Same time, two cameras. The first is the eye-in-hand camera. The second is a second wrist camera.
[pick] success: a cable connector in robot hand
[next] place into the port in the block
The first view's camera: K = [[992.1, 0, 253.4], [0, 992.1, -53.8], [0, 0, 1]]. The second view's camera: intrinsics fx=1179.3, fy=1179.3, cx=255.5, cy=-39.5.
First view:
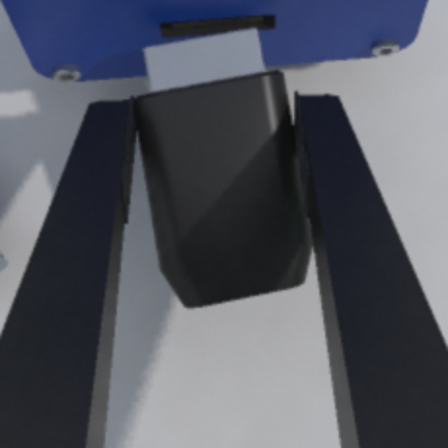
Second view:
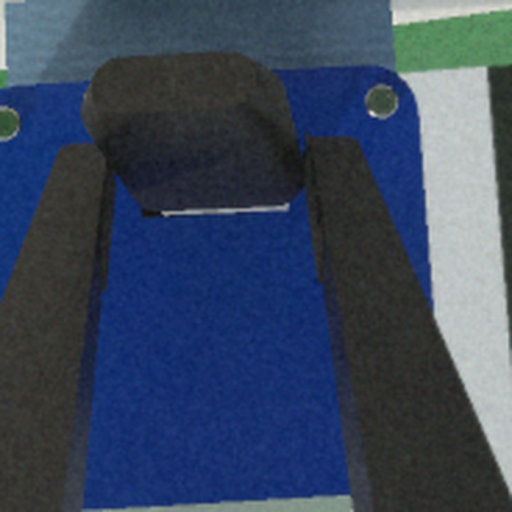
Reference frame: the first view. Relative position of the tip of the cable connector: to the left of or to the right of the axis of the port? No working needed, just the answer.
left
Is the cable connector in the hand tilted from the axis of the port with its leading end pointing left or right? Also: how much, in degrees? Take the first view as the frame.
left, 6°
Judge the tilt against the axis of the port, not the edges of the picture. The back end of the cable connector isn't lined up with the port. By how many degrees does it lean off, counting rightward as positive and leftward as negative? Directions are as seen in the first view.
+6°
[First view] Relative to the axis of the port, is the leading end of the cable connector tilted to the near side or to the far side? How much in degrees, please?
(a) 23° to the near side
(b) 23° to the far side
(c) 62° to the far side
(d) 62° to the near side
a
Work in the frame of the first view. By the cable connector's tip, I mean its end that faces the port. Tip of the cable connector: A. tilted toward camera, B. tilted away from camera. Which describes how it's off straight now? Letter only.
A
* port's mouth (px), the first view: (218, 26)
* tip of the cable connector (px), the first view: (199, 38)
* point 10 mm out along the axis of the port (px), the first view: (222, 82)
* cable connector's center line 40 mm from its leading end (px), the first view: (244, 291)
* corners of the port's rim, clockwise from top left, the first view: (158, 23), (275, 13), (275, 29), (161, 38)
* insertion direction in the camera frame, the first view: [-0.09, -0.85, 0.51]
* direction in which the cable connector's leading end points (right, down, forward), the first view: [-0.18, -0.97, 0.14]
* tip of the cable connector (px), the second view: (225, 195)
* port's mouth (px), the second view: (204, 195)
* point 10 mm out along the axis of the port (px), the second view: (201, 199)
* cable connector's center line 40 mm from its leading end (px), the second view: (173, 83)
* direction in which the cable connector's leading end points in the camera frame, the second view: [0.13, 0.49, 0.86]
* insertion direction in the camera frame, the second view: [0.01, 0.13, 0.99]
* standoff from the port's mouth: 2 mm
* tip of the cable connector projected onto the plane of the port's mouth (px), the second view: (225, 194)
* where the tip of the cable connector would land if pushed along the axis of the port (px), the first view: (199, 27)
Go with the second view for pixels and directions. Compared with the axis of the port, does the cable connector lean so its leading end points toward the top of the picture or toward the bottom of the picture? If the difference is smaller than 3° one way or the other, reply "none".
down
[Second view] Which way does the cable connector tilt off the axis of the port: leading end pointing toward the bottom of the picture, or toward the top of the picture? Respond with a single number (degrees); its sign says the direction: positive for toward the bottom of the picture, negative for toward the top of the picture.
22
